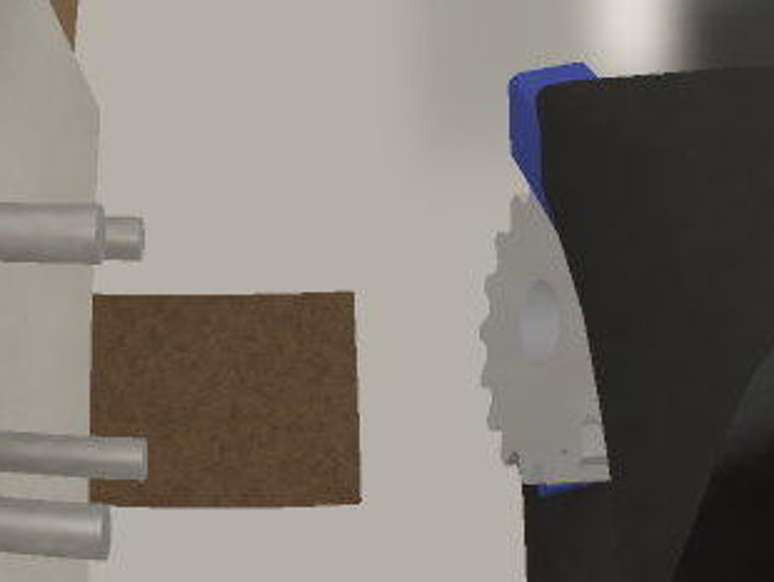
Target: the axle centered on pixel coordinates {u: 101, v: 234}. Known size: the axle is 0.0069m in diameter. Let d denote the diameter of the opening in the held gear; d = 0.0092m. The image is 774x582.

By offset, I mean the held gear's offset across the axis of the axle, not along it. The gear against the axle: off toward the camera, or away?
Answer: toward the camera
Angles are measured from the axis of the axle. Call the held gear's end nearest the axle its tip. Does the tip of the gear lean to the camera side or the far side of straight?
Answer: It leans to the camera side, by 5.5°.
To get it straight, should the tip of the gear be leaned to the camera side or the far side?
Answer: Lean it 5.5° to the far side.
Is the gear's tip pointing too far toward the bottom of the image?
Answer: No
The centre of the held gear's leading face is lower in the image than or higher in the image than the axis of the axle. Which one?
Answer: lower
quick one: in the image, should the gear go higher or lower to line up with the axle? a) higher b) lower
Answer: a
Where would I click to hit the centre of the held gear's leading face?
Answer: (539, 323)
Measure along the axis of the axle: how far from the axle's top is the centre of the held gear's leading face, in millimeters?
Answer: 45.6 mm
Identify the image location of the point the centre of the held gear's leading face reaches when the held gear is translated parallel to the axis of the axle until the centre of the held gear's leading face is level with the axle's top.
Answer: (78, 341)
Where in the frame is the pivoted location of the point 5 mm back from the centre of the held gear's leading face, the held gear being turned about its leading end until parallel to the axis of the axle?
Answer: (584, 318)
